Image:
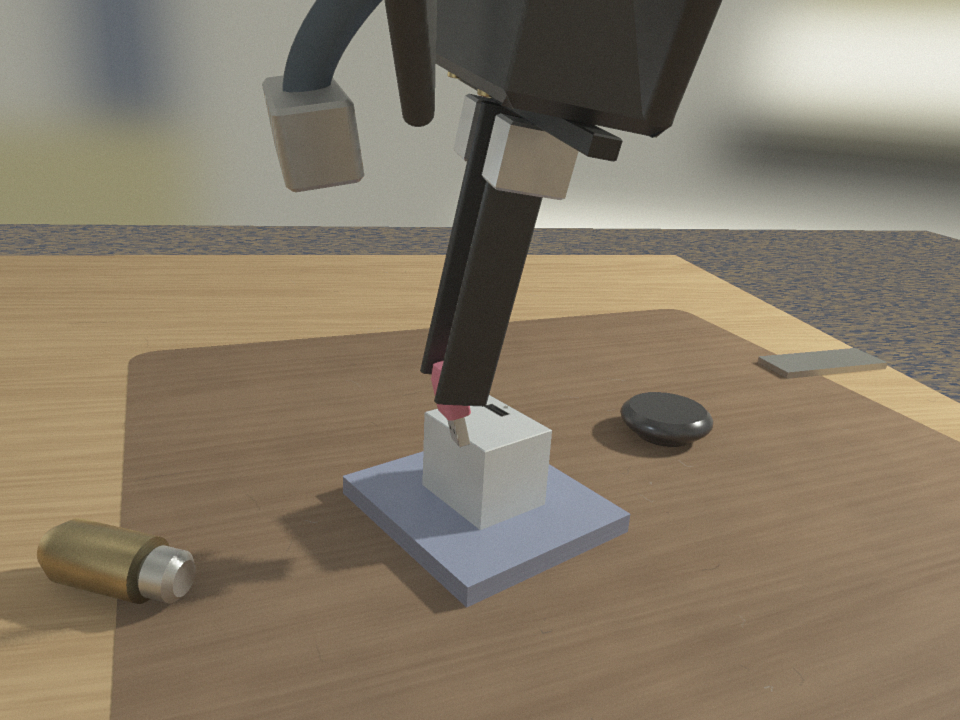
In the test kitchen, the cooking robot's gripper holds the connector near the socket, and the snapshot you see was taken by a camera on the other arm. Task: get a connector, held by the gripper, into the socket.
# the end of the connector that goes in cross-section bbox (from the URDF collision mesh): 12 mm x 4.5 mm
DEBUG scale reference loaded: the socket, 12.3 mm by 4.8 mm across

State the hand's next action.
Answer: Swing the connector's rear end 14 deg right and 5 deg towards the camera, pivoting on its lower end. Turn it 20 deg counterclockwise, as seen from its rear end. Shift the connector 13.7 mm right and 35.7 mm away from the camera. Then guide it straight in.
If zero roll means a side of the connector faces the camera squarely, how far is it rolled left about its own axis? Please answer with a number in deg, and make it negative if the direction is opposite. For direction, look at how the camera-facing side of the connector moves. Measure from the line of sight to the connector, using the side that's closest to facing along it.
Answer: -12
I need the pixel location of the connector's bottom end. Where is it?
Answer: (460, 441)
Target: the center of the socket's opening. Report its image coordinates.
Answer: (496, 410)
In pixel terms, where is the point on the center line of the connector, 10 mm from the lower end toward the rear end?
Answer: (455, 417)
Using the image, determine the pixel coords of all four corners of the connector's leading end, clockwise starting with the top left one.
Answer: (451, 438), (462, 435), (470, 444), (459, 447)
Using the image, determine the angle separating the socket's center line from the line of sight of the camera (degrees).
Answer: 65
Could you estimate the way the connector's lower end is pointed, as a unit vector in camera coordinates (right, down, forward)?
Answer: [0.20, 0.95, 0.25]
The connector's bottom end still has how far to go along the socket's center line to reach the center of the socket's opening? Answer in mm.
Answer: 2.6 mm
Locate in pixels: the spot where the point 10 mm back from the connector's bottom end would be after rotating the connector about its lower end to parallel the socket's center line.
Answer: (462, 417)
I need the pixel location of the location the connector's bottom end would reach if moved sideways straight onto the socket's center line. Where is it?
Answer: (496, 404)
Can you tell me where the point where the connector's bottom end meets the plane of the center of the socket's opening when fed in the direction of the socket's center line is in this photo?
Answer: (460, 447)
